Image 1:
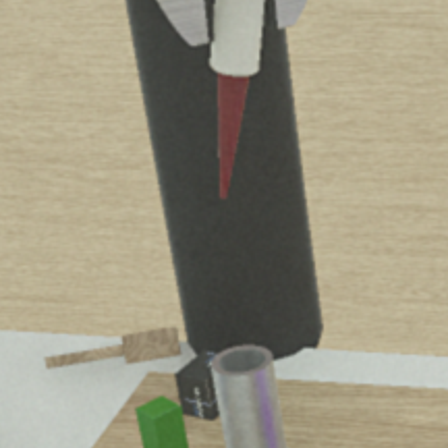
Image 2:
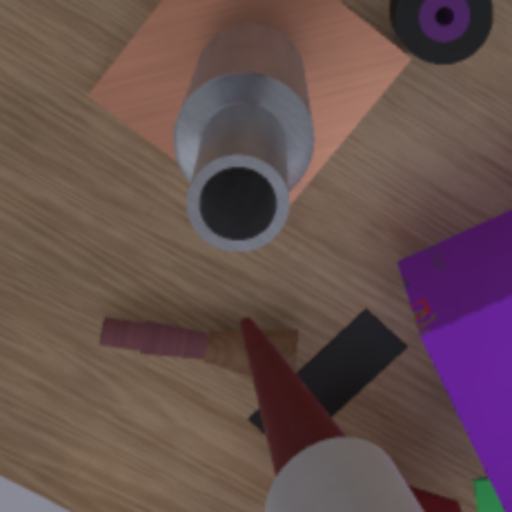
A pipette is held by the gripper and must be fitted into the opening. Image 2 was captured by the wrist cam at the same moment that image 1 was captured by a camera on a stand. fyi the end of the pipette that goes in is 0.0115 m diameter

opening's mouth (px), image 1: [241, 360]
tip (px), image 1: [223, 197]
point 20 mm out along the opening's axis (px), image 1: [234, 314]
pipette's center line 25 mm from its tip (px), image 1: [228, 130]
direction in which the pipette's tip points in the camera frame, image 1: [-0.14, 0.87, 0.48]
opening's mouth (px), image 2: [238, 204]
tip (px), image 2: [246, 323]
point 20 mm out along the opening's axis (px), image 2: [234, 237]
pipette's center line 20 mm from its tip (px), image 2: [275, 383]
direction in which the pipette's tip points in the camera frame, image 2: [-0.30, -0.19, 0.94]
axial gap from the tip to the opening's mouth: 65 mm
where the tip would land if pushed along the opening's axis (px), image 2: [253, 190]
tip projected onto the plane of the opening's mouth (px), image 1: [249, 354]
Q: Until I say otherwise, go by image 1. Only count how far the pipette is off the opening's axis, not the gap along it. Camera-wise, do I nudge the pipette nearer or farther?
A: nearer
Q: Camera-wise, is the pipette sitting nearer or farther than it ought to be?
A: farther
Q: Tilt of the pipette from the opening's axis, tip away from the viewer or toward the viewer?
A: toward
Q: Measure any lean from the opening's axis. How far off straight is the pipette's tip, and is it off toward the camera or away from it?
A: 3°, toward the camera
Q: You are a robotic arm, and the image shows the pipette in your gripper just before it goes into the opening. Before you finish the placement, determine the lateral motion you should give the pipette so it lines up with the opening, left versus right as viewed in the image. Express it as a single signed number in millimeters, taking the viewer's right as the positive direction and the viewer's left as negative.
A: -3 mm
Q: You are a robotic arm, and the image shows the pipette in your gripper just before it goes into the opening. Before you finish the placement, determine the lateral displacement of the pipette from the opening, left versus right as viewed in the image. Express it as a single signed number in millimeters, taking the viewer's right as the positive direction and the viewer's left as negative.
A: +3 mm
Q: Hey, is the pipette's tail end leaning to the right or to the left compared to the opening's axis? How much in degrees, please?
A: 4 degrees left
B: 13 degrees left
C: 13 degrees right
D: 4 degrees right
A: C
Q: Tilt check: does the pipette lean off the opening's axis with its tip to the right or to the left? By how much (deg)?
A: 13 degrees left
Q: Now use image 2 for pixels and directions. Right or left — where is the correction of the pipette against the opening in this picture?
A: Left
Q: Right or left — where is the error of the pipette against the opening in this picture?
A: Right
